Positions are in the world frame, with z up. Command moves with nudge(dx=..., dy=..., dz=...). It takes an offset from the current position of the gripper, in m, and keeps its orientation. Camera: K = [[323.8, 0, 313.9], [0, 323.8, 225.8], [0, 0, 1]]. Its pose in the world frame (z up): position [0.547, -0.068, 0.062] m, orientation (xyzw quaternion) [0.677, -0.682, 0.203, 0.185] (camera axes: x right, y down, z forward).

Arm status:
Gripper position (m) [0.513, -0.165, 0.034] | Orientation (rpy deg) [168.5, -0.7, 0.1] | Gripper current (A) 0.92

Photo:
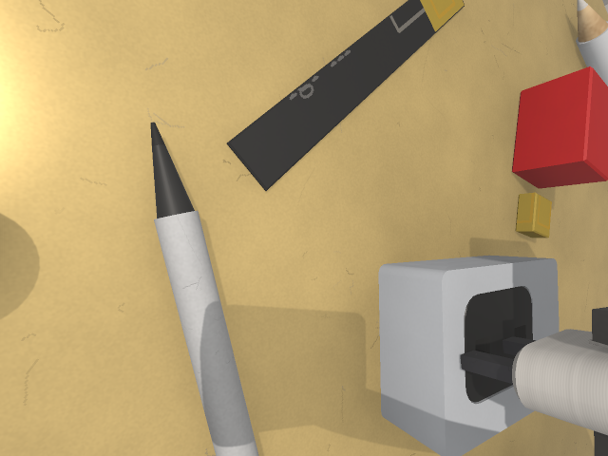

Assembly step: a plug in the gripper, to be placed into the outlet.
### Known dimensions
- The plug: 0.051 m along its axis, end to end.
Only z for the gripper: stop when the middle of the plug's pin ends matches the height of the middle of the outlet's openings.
nudge(dx=0.000, dy=0.000, dz=0.000)

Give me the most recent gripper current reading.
0.92 A
